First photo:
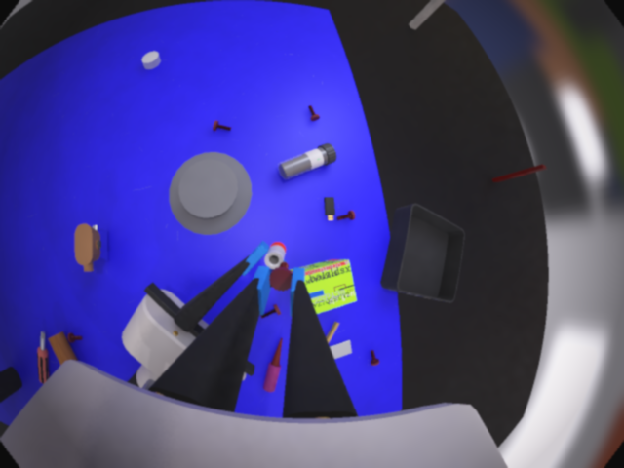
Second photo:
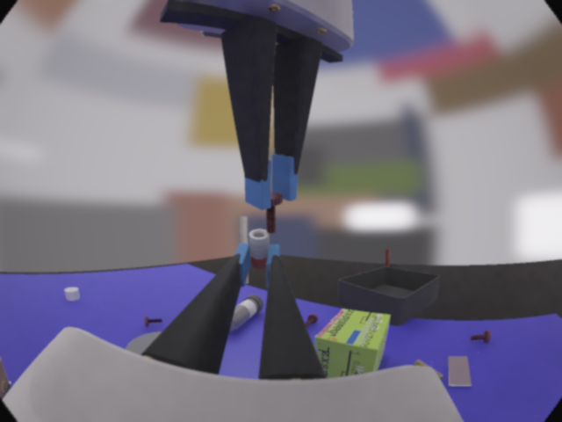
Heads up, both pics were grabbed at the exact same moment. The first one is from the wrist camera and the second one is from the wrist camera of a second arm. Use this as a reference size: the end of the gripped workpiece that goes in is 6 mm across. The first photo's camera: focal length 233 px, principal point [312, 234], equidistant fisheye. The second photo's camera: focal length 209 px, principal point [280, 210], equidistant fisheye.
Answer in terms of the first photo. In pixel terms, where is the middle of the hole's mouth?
[273, 260]

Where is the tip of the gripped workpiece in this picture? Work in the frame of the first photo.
[284, 265]

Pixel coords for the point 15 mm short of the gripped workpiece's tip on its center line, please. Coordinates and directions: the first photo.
[282, 274]

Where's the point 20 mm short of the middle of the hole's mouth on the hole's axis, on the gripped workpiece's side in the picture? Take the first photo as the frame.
[269, 273]

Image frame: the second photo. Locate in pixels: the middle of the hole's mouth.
[259, 233]

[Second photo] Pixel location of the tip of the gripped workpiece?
[271, 231]

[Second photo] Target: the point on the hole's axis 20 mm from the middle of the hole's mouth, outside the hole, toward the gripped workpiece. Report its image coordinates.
[258, 204]

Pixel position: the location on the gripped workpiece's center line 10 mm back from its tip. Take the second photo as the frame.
[270, 217]

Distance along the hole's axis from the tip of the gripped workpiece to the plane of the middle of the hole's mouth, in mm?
0.4 mm

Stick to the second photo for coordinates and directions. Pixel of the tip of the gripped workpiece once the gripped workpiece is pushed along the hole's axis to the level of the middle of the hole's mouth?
[271, 232]

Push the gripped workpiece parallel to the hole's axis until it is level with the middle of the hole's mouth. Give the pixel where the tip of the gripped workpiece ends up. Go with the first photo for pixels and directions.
[284, 265]

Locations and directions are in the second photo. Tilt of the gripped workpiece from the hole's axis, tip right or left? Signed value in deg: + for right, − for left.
1

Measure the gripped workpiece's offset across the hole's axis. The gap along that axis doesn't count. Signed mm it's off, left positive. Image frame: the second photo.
-7.6 mm

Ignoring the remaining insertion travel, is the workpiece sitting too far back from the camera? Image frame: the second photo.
Yes.

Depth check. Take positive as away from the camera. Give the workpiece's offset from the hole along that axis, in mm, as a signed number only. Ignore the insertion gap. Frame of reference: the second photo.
+2.0

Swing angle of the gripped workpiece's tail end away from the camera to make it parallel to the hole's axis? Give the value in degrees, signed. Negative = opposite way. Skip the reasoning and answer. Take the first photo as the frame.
2

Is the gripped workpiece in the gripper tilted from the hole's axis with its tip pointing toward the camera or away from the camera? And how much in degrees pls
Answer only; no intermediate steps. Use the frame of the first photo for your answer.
2° away
